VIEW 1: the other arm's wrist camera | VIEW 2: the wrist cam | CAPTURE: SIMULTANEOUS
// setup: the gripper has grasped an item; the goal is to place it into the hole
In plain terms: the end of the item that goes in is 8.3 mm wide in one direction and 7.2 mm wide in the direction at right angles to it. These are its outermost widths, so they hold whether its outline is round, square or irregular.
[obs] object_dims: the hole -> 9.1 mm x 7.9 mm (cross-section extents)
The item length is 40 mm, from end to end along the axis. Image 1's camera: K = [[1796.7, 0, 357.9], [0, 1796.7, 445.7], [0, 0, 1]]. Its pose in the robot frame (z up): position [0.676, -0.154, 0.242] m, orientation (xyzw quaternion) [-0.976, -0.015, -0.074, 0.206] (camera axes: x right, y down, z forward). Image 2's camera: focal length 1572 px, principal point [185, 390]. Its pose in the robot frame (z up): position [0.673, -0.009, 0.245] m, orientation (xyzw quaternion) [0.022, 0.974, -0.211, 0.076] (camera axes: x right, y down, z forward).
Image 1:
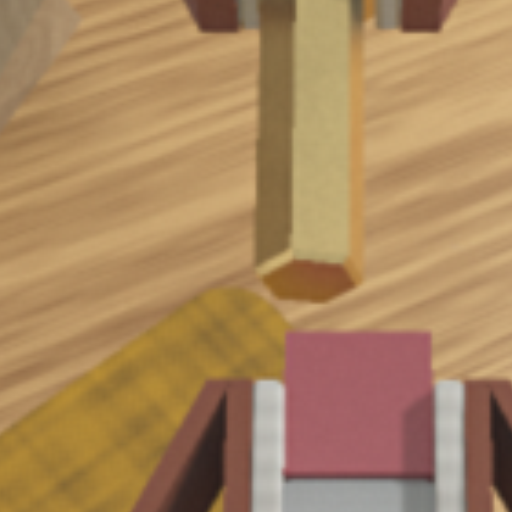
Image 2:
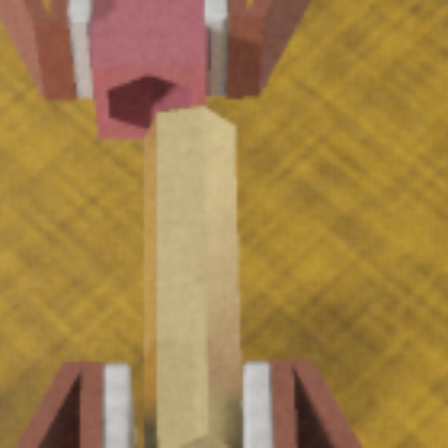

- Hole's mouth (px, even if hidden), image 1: [358, 367]
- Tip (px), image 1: [309, 281]
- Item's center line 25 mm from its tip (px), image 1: [312, 3]
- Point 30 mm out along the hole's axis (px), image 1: [358, 33]
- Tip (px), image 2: [189, 127]
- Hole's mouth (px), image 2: [150, 103]
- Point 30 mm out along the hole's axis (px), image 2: [150, 394]
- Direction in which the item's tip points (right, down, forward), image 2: [-0.01, -0.91, 0.42]
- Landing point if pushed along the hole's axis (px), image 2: [188, 79]
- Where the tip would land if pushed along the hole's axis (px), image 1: [308, 345]

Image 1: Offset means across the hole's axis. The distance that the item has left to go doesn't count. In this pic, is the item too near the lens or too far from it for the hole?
Too near

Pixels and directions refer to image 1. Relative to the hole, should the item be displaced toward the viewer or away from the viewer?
Away from the viewer

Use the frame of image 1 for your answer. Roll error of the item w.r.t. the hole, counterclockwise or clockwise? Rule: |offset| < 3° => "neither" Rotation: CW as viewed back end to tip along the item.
Clockwise

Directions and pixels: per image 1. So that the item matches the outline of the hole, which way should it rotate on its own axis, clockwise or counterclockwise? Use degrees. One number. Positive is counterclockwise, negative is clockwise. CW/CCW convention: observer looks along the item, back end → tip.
17
